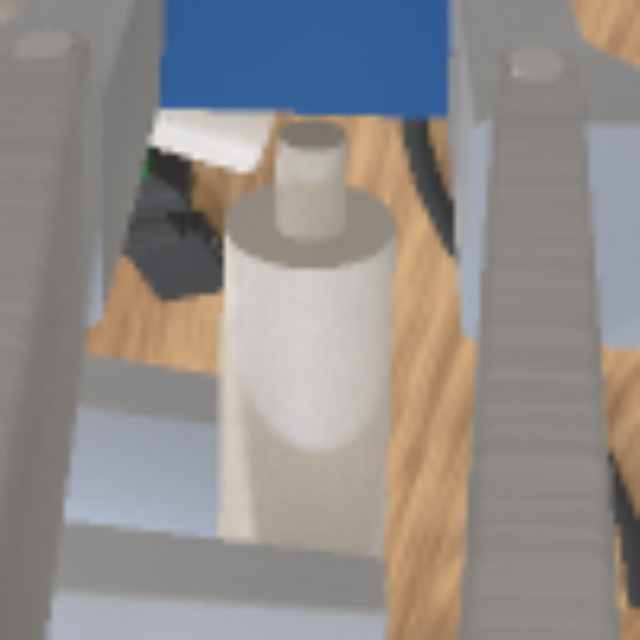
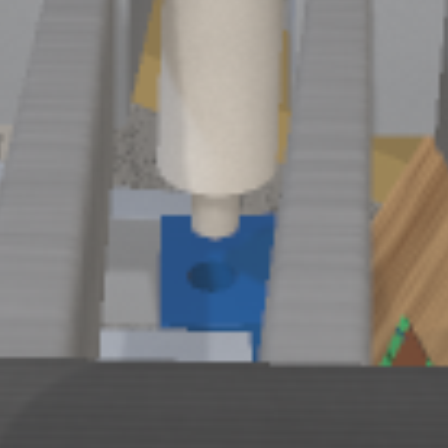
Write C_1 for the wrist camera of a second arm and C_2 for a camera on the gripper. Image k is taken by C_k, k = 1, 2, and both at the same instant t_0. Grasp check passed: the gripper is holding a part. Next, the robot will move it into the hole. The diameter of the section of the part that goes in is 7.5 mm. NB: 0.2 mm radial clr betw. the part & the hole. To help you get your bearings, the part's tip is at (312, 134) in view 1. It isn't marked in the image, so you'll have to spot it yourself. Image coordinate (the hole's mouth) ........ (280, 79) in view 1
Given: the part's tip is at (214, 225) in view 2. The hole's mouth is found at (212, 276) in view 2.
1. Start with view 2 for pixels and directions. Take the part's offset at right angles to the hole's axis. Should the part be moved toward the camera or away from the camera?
toward the camera

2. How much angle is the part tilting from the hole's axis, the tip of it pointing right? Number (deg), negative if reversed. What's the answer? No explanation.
0
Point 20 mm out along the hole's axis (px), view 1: (276, 254)
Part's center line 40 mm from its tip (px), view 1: (303, 471)
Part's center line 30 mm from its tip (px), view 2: (221, 41)
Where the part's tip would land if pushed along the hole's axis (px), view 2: (213, 262)
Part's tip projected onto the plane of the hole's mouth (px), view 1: (314, 79)
